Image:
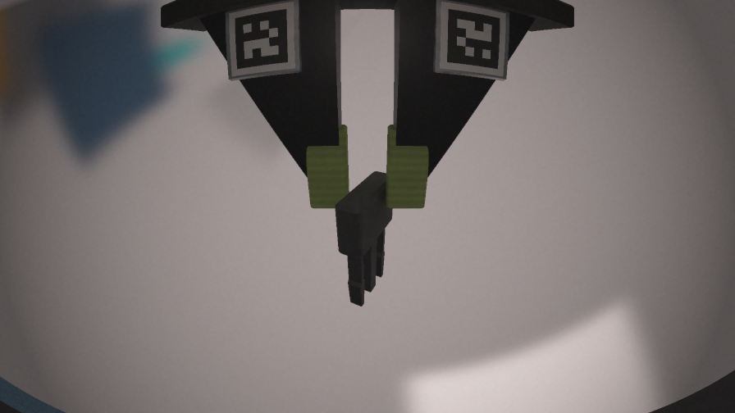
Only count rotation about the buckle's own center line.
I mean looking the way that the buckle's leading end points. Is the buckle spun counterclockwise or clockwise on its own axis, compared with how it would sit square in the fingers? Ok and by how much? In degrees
Clockwise, 27 degrees

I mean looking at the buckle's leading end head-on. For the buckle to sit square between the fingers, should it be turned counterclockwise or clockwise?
Clockwise

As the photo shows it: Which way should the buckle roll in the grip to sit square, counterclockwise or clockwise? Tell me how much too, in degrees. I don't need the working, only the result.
Counterclockwise, 27 degrees

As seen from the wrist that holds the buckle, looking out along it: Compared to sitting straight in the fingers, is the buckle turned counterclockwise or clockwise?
Clockwise
